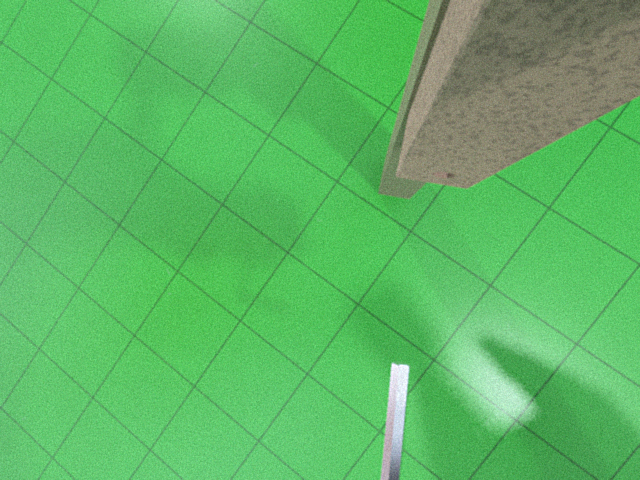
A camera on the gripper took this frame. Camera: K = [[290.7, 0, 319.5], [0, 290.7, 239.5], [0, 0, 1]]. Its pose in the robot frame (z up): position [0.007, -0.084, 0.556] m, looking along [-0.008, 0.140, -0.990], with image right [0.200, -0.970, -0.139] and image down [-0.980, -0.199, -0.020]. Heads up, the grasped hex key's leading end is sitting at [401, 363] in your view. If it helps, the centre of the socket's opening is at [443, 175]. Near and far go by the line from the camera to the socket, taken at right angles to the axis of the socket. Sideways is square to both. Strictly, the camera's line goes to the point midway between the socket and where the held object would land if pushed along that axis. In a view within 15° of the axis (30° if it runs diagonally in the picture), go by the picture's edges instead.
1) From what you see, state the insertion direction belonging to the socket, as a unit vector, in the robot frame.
[1.00, 0.00, 0.00]

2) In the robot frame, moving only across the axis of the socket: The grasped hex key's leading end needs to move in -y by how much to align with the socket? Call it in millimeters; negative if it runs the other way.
0.3

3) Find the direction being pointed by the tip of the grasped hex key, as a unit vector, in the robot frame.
[0.98, 0.08, -0.16]

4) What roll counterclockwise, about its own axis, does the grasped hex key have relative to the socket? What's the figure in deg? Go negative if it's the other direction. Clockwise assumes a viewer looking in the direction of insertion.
-9

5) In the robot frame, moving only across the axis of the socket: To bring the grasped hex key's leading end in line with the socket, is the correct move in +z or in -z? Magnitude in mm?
1.7 mm +z

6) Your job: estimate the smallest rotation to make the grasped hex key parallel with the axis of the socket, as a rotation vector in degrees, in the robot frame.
[0, -9, -5]

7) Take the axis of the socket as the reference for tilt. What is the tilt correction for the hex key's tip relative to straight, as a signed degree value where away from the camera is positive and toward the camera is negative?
-8°

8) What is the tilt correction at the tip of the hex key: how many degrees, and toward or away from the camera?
8° toward the camera

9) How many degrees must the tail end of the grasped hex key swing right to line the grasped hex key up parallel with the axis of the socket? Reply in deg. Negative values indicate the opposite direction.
-6

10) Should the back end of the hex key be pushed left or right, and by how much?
Left, 6°

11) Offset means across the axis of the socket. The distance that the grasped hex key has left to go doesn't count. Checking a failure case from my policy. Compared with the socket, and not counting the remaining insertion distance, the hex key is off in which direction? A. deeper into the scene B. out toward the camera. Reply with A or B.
A

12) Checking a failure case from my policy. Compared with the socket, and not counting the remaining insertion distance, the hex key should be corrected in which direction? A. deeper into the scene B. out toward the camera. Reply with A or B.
B
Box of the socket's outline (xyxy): [432, 171, 455, 178]
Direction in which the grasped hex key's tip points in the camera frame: [0.14, -0.98, 0.16]

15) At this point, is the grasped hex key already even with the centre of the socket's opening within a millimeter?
No
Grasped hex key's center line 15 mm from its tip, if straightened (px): [387, 431]
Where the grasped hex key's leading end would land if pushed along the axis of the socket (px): [440, 176]
